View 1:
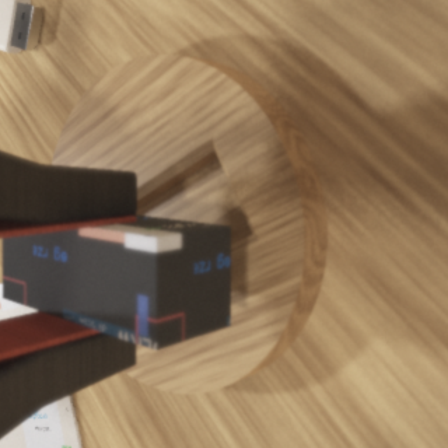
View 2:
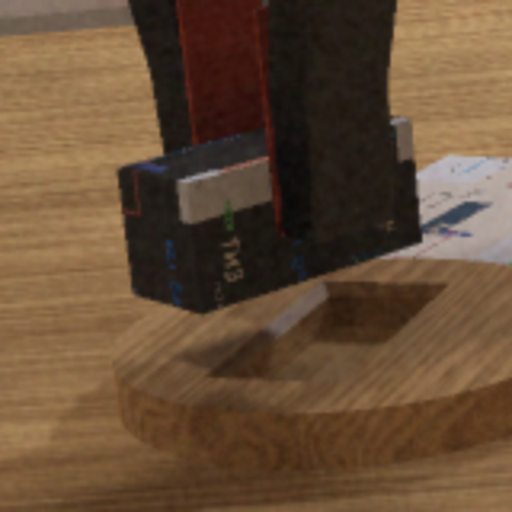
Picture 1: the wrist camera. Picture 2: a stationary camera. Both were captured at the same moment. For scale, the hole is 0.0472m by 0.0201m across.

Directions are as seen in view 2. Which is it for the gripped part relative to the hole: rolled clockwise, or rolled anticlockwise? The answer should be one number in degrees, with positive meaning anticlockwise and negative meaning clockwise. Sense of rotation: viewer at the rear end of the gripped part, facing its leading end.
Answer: -28.6

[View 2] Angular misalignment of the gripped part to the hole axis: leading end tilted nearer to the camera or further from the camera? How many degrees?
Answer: 0.0 deg

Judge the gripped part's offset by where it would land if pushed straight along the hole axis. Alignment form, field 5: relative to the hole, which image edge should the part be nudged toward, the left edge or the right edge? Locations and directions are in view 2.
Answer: Right edge

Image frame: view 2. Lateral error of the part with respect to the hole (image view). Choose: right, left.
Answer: Left
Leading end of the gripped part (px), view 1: (142, 258)
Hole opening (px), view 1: (155, 233)
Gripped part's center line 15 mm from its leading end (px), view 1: (92, 268)
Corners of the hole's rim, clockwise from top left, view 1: (84, 231), (209, 149), (247, 235), (109, 303)
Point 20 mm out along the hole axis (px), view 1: (93, 242)
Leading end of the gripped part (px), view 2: (279, 268)
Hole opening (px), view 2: (331, 328)
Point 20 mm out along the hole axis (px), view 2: (320, 213)
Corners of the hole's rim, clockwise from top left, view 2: (218, 373), (328, 284), (435, 287), (335, 378)
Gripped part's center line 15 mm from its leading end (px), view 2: (270, 180)
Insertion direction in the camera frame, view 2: [0.10, 0.95, 0.29]
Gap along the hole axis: 11.6 mm
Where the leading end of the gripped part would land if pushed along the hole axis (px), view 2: (287, 335)
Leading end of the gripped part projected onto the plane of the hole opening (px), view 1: (176, 252)

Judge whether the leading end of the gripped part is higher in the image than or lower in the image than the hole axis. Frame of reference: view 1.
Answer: Lower

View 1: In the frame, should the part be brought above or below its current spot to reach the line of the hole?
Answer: Above
